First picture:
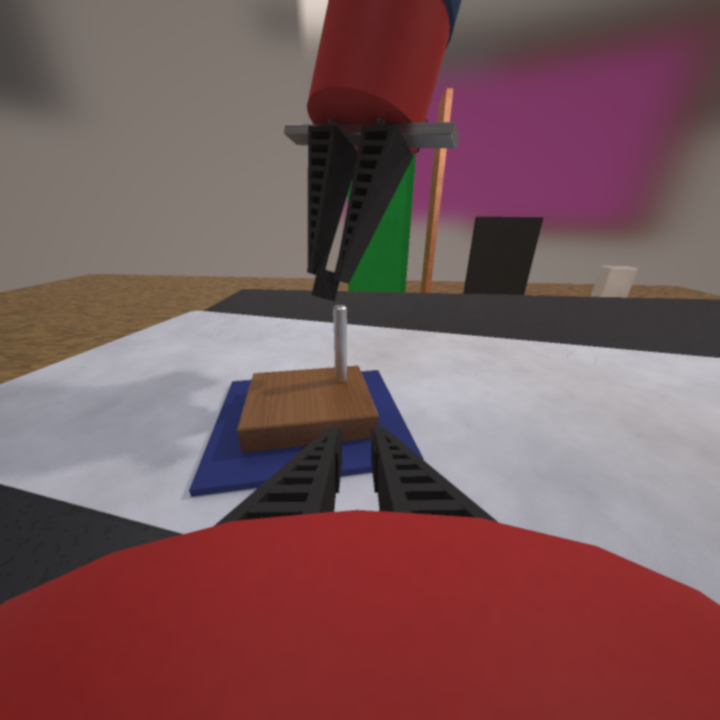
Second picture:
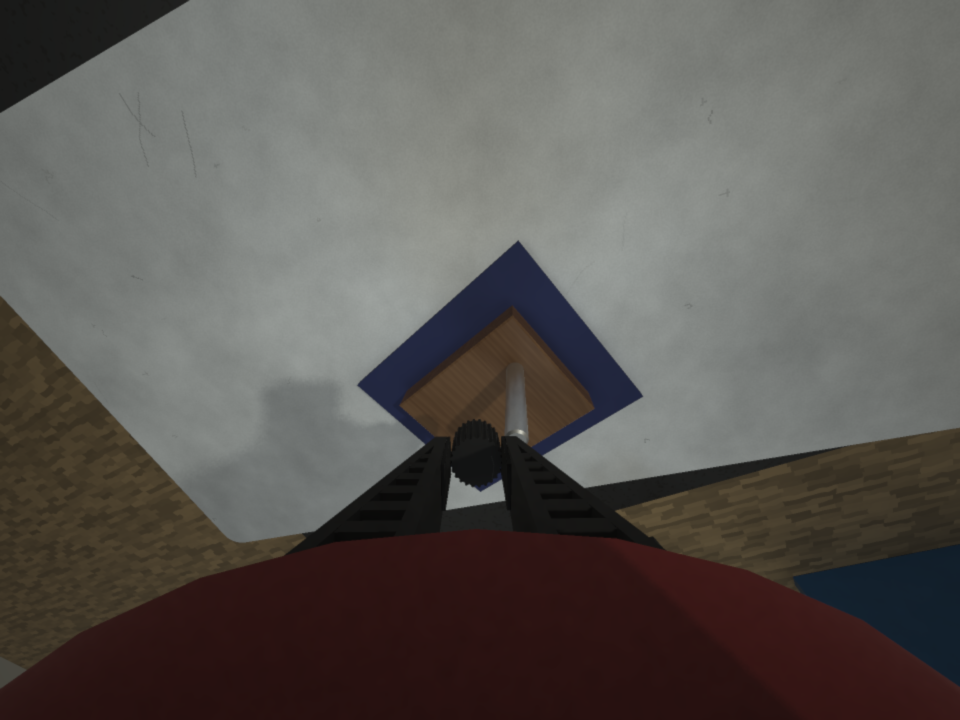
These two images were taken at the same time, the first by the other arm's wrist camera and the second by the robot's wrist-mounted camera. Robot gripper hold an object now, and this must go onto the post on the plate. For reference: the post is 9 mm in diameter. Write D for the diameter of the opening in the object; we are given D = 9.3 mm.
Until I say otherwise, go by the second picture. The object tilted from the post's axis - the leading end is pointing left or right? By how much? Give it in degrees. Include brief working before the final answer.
Leading end at (476, 440)
10 mm back along its center line: (476, 451)
If it were straight, that would be at (473, 460)
The difference has a component of 2.5 px right
At about 2.99 px/mm, that's 2.5 / 2.99 = 0.8 mm
Its tail end leans asin(0.8 / 10) = 5° that way, so its leading end points left
=> 5 deg left
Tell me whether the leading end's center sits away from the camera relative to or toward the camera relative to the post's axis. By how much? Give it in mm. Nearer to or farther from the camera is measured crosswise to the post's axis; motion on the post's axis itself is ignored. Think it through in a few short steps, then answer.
The second picture: leading end at (476, 440), post at (516, 440)
The first picture: leading end at (323, 298), post at (339, 306)
Let g be the gap along the axis, d the offset away from the second picture's camera, and s the offset to the right in the second picture
s ≈ -14.7 mm
In the second picture it looks 0.0 mm out along the axis: 0.64 g + 0.76 d + 0.07 s = 0.0
In the first picture it looks 5.5 mm out along the axis: 0.96 g - 0.22 d - 0.16 s = 5.5
Solving: g = 3.0 mm, d = -1.2 mm
=> 1.2 mm toward
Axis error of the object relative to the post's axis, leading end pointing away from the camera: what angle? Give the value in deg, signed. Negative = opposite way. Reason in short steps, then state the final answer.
If it were straight, the object would be seen about 40° from end-on
It's seen about 21° from end-on
Its tail end leans 40 - 21 = 19° toward the camera, so its leading end points away from the camera
=> 19
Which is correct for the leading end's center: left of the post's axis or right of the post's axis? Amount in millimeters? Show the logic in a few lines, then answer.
Leading end at (476, 440), post at (516, 440)
Gap along the axis ≈ 3.0 mm
Pushed straight on, it lands at (477, 435)
Its miss has a component of 39.9 px left
Scale that way ≈ 2.71 px/mm
Offset = 39.9 / 2.71 = 14.7 mm
=> 14.7 mm left
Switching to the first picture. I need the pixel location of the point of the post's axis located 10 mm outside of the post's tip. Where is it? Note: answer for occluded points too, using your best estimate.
(339, 291)
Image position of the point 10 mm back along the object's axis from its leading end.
(326, 283)
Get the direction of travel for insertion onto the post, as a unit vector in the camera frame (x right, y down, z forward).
[-0.01, 0.90, 0.44]
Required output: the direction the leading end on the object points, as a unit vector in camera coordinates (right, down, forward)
[-0.26, 0.95, 0.20]
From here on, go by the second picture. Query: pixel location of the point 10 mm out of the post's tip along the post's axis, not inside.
(517, 460)
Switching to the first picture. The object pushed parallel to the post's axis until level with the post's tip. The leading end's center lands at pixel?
(323, 302)
